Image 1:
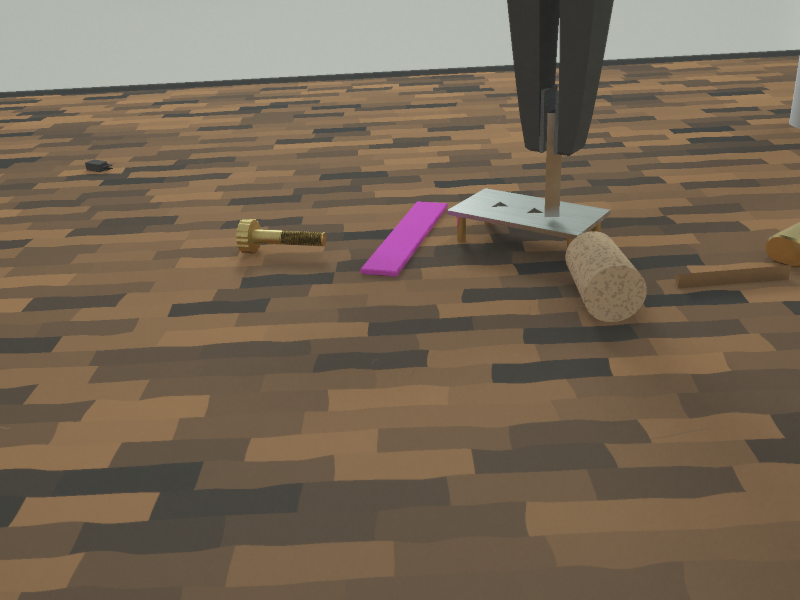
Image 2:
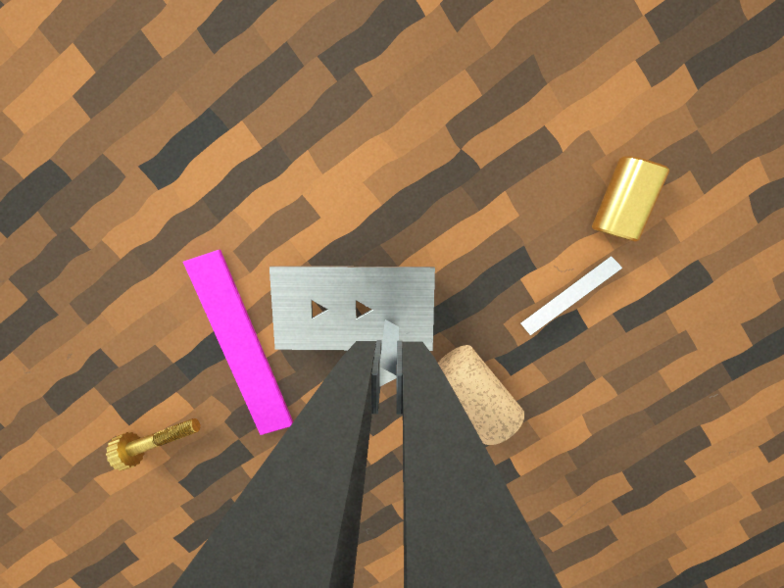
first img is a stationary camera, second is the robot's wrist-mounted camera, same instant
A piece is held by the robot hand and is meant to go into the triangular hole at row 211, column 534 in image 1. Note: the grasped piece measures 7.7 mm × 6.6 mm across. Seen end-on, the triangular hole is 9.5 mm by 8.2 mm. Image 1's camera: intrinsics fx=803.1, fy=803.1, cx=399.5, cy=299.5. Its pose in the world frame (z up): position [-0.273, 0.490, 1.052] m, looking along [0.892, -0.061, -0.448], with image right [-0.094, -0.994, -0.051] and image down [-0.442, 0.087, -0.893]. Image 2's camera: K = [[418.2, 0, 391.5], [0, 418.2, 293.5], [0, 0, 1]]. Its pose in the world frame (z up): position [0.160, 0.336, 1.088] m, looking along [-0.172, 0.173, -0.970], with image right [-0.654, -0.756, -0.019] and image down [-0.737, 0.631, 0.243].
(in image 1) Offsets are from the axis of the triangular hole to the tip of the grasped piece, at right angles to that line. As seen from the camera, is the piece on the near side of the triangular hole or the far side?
near

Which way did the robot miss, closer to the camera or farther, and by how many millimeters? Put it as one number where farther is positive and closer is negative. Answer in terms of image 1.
-12.8 mm

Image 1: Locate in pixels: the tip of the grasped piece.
(551, 215)

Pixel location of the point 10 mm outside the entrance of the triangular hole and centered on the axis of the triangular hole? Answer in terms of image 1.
(535, 193)

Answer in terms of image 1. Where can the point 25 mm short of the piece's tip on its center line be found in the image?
(553, 169)

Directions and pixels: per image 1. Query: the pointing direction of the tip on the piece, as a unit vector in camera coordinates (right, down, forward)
[0.05, 0.89, 0.45]

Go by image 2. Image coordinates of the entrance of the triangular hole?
(361, 309)

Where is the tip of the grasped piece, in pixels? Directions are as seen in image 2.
(389, 326)

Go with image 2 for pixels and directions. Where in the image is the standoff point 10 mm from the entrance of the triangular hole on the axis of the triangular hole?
(359, 315)

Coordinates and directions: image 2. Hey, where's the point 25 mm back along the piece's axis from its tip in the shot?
(388, 346)

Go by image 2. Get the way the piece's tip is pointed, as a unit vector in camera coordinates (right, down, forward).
[0.02, -0.24, 0.97]

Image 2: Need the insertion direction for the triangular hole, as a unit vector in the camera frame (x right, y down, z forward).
[0.02, -0.24, 0.97]

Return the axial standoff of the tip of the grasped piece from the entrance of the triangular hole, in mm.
2.4

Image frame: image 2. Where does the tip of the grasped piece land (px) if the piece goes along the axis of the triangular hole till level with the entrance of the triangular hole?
(389, 325)

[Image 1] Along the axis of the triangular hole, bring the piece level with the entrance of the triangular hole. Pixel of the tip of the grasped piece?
(551, 220)

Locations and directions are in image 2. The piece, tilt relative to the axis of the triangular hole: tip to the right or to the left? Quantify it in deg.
0.0 degrees
